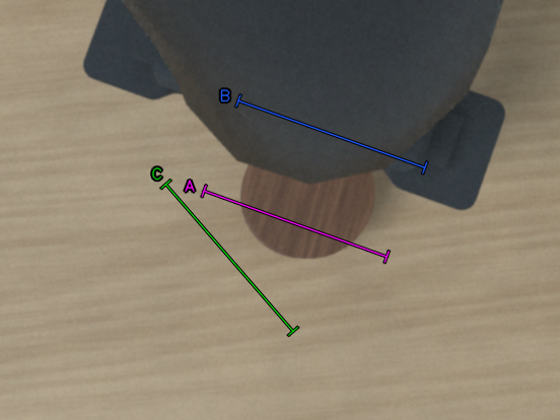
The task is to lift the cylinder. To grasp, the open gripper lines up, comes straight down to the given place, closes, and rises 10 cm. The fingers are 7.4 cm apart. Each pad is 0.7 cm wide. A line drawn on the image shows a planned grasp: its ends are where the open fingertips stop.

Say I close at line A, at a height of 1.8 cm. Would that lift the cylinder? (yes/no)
yes
